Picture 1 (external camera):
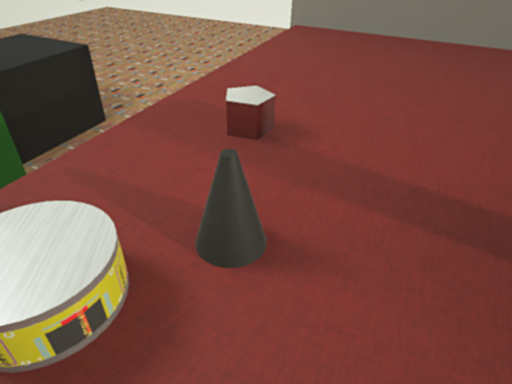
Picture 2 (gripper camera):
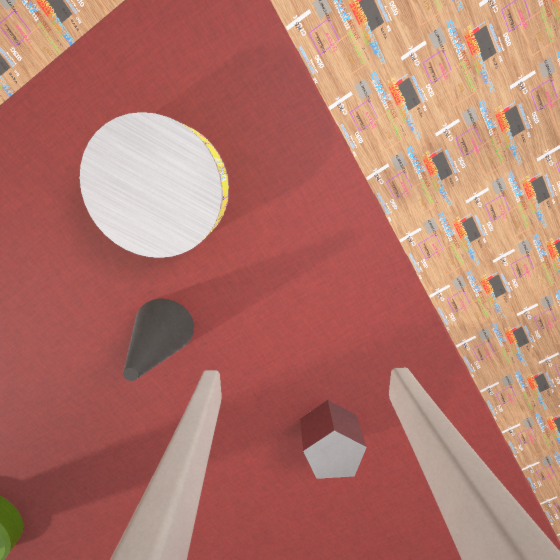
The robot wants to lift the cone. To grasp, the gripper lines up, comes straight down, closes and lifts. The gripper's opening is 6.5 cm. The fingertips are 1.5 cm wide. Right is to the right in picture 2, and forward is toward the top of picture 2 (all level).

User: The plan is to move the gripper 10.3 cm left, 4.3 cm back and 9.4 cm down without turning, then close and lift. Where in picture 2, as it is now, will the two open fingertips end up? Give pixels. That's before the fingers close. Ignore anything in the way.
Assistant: (94, 354) and (189, 353)

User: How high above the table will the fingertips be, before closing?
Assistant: 4.3 cm

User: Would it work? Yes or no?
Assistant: Yes
